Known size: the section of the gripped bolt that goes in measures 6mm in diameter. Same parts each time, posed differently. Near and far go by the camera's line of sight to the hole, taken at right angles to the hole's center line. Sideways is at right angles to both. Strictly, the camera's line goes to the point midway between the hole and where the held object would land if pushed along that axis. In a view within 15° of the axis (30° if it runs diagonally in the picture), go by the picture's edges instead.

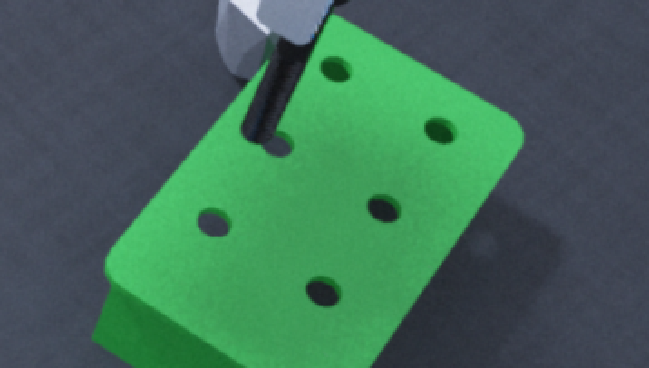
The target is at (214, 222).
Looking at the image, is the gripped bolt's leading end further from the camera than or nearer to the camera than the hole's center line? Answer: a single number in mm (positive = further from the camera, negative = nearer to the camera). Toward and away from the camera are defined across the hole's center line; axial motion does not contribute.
0.0

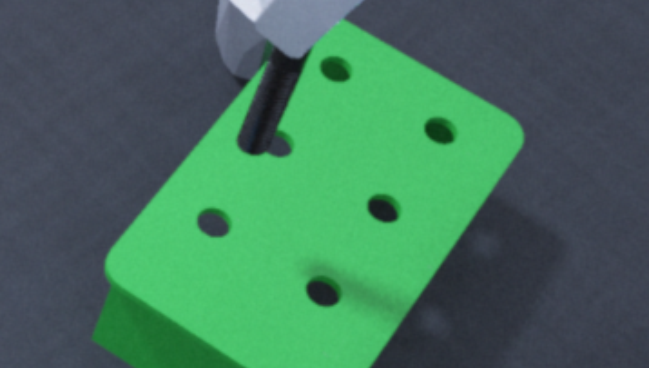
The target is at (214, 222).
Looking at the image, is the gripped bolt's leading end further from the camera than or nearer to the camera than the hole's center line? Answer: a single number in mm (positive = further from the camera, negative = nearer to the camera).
0.0

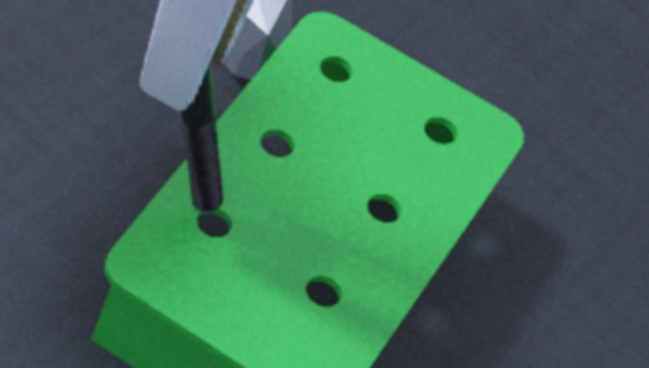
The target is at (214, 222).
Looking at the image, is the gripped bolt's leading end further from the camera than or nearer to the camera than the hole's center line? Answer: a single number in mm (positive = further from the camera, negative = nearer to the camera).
0.4

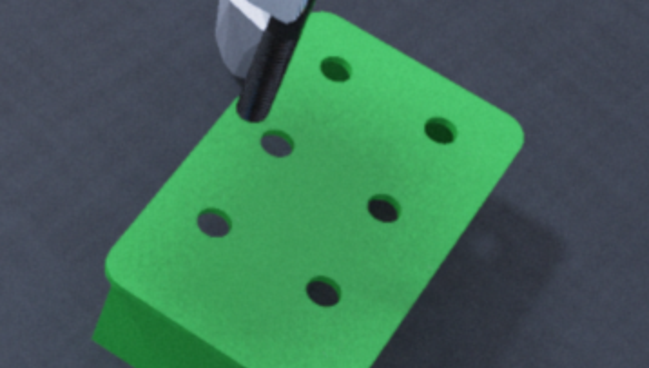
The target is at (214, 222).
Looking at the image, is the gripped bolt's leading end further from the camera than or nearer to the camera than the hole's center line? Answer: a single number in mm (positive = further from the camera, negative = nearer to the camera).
2.4

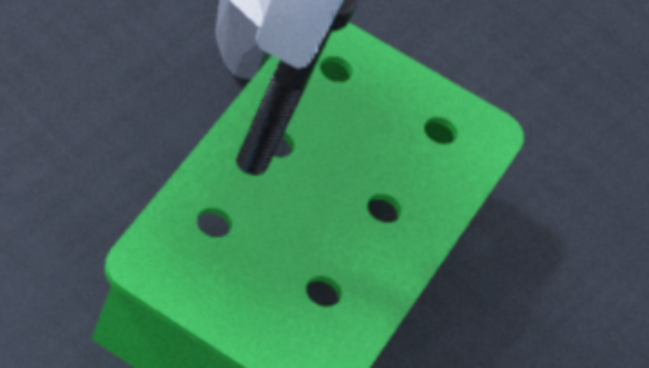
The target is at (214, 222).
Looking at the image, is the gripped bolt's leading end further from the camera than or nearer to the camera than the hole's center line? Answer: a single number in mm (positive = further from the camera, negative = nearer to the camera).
-0.4

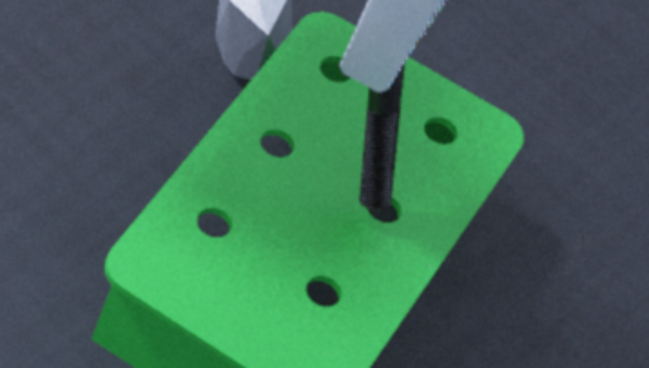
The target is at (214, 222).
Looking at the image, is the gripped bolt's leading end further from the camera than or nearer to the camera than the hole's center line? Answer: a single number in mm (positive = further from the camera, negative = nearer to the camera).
17.7

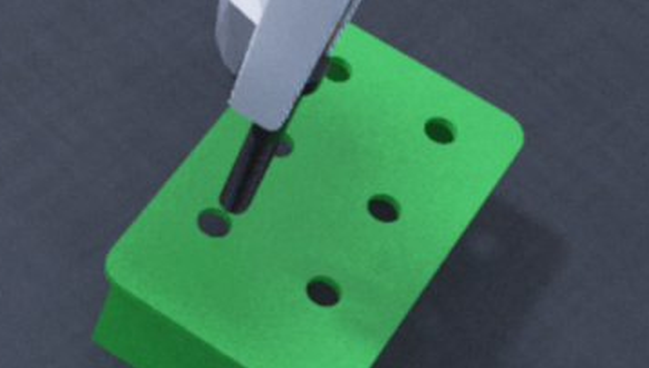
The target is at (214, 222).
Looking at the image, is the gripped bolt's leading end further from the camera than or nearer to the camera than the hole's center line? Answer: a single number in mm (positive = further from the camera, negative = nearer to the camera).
-0.4

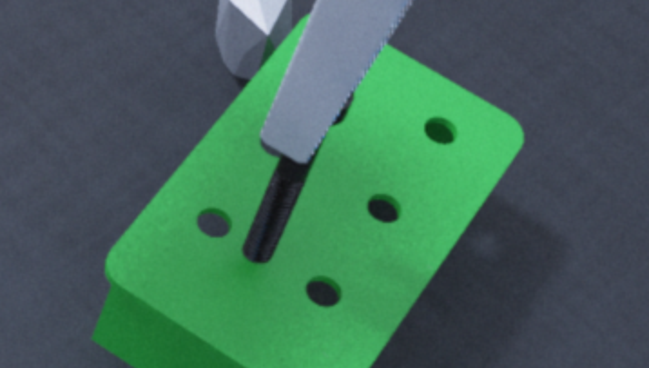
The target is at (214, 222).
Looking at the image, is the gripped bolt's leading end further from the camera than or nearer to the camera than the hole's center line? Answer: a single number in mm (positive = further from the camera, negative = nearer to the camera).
-4.2
